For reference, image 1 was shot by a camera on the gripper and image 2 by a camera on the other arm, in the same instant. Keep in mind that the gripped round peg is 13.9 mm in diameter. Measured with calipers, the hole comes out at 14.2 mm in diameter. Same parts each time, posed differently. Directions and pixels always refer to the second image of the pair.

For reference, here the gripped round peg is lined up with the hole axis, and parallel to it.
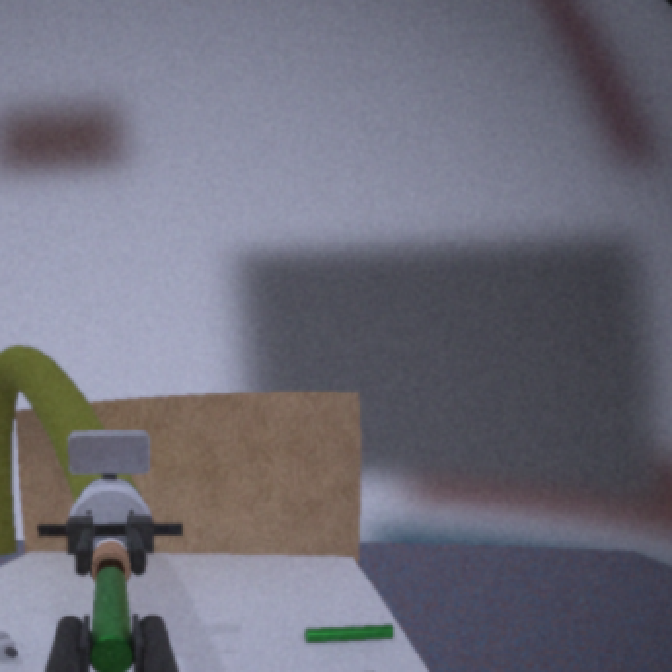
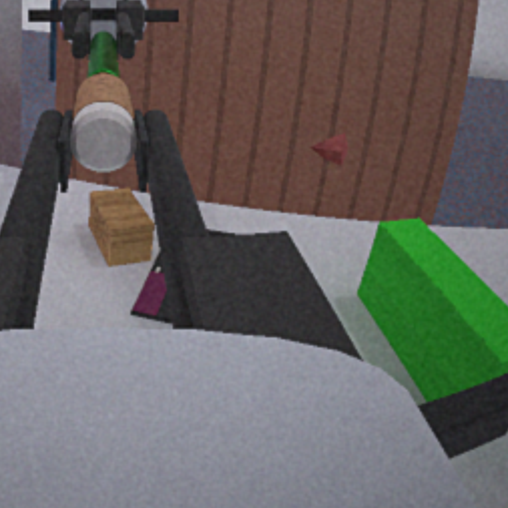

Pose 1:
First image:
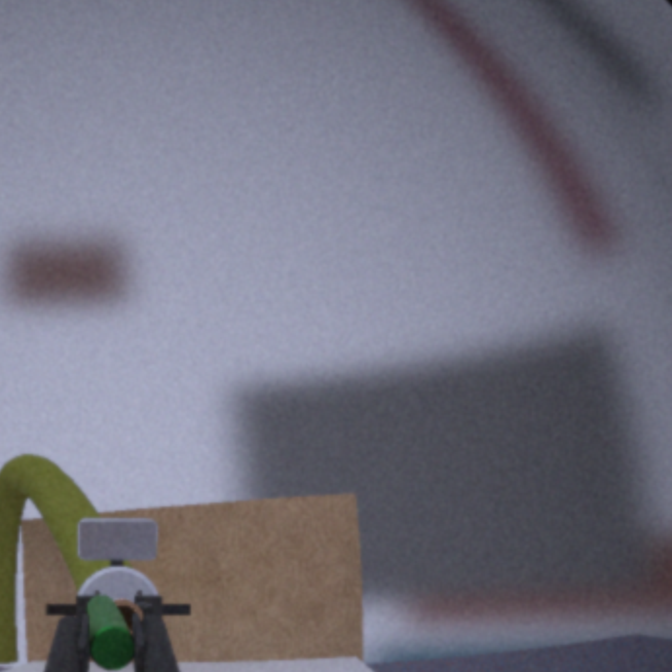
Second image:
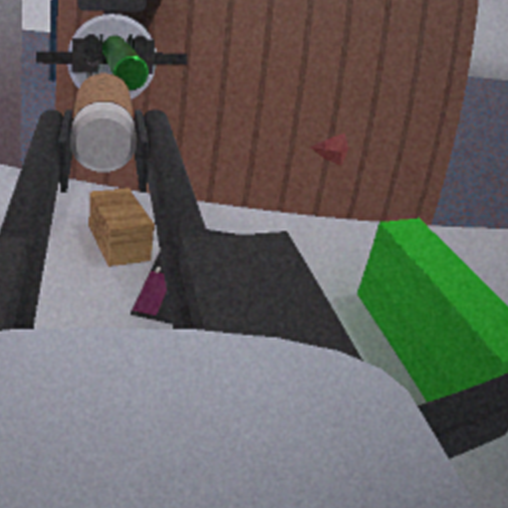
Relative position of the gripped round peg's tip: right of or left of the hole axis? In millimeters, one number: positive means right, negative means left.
+11
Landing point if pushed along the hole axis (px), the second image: (133, 83)

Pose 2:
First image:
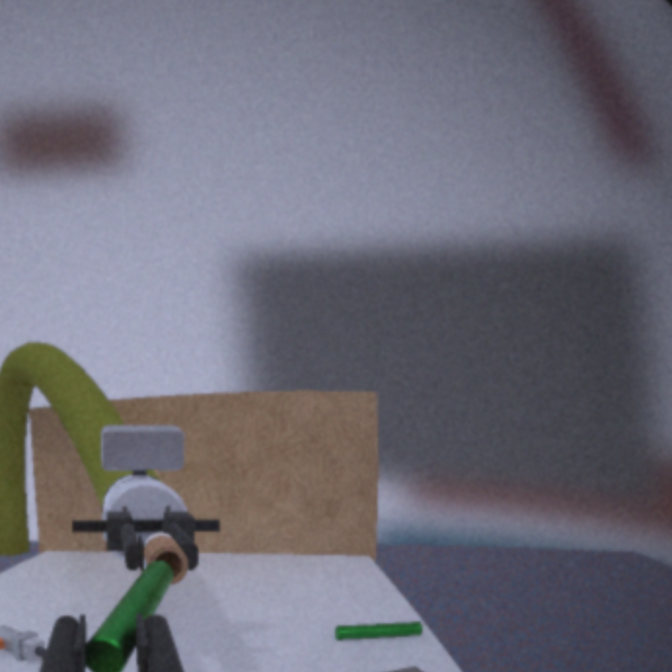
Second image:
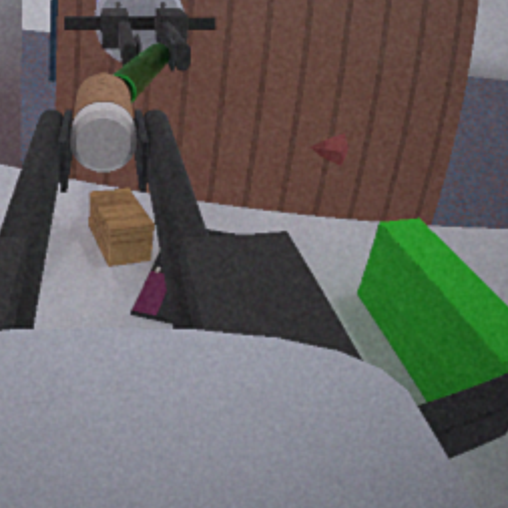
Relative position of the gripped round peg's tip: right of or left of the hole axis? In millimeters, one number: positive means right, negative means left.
+6
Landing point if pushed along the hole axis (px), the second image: (119, 102)

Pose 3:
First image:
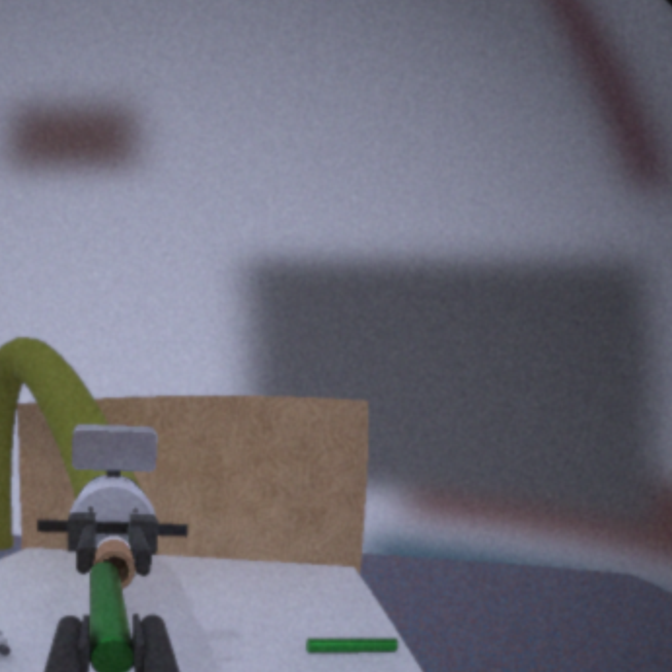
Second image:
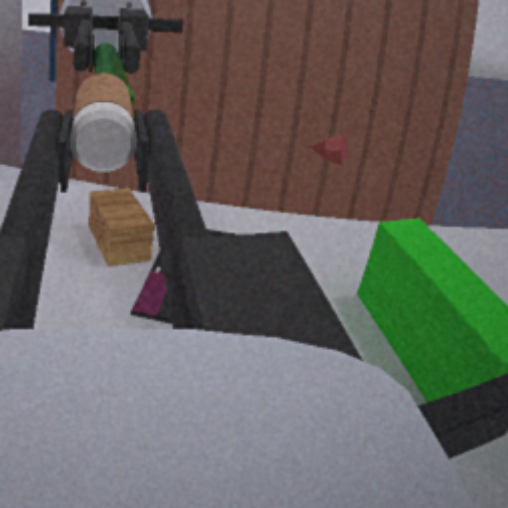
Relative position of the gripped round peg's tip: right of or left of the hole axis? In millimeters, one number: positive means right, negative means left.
+5
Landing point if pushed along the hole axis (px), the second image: (116, 103)

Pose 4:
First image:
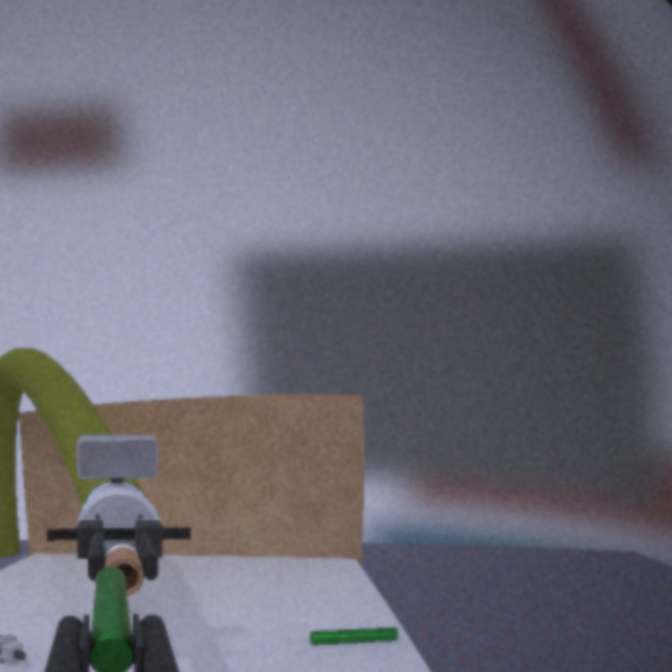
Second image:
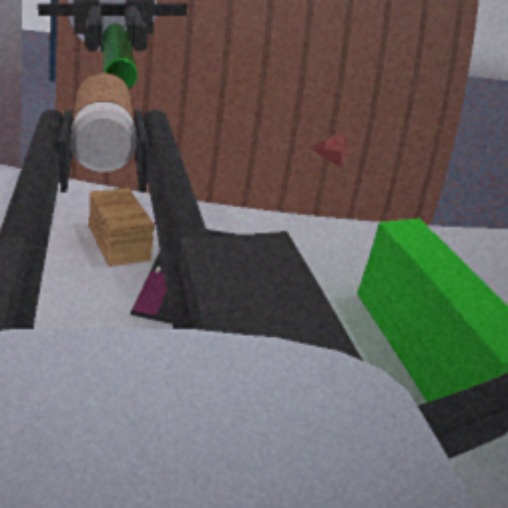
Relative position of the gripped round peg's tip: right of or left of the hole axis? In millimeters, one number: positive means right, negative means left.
+7
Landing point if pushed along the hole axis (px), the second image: (122, 89)
